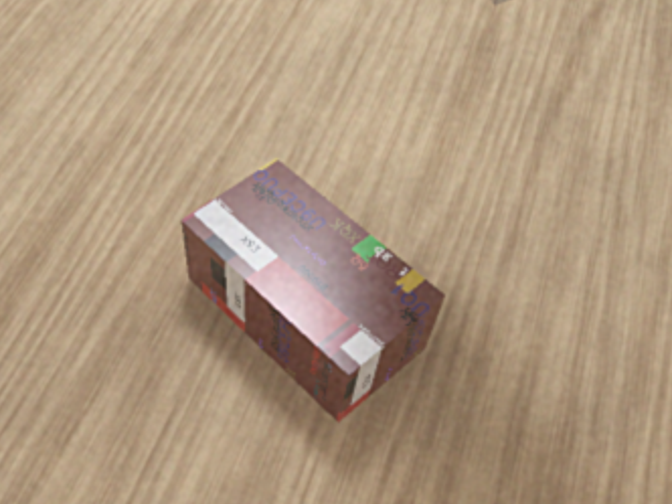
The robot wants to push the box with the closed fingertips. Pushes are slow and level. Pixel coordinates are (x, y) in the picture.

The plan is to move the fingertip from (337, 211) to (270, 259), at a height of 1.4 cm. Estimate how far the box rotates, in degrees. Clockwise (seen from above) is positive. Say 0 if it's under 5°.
-31
